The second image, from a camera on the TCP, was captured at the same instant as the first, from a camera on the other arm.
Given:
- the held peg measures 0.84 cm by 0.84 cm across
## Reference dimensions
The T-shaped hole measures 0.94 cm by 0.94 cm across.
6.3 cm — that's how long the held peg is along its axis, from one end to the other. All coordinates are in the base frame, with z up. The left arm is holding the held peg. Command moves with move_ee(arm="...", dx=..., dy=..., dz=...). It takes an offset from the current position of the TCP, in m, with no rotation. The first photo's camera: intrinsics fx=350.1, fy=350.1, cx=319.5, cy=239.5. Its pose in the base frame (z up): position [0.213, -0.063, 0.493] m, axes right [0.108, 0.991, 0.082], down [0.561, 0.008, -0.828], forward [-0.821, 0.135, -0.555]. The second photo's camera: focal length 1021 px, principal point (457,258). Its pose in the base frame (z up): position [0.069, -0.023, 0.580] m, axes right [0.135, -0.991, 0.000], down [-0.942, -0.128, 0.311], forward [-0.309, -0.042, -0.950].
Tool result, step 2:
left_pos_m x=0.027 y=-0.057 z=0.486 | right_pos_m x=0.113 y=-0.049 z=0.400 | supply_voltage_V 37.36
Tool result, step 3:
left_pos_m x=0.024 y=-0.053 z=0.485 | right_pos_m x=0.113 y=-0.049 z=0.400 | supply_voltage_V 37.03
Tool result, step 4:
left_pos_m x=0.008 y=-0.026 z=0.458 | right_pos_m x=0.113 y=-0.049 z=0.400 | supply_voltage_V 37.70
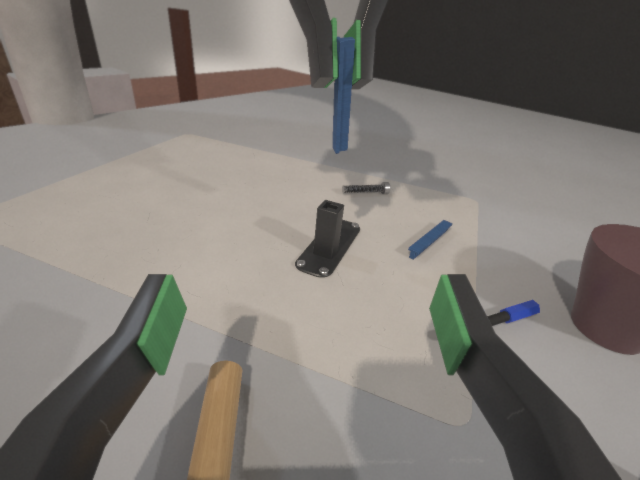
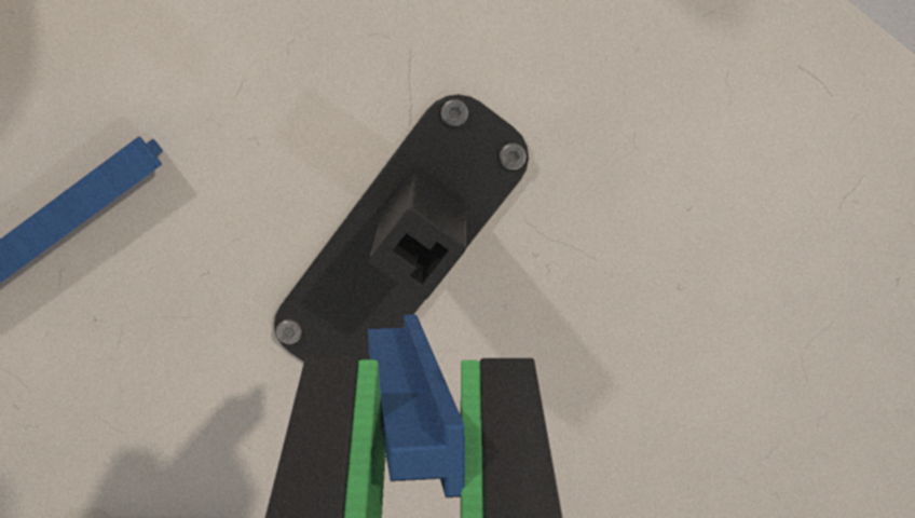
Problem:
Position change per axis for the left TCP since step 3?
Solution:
x=-0.016 y=0.027 z=-0.027
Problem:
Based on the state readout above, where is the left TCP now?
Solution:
x=0.008 y=-0.026 z=0.458
